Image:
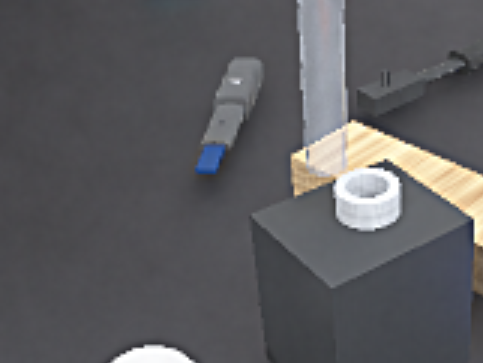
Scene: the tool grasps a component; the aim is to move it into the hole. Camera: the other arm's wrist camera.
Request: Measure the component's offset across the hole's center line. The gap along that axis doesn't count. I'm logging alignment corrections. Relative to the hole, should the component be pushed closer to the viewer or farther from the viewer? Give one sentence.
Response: It should be pushed closer to the viewer.

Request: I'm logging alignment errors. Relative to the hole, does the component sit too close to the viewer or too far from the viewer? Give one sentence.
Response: It sits too far from the viewer.

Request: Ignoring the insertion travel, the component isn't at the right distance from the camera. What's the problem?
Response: It's too far from the camera.

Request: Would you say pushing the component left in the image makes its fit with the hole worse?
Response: Yes
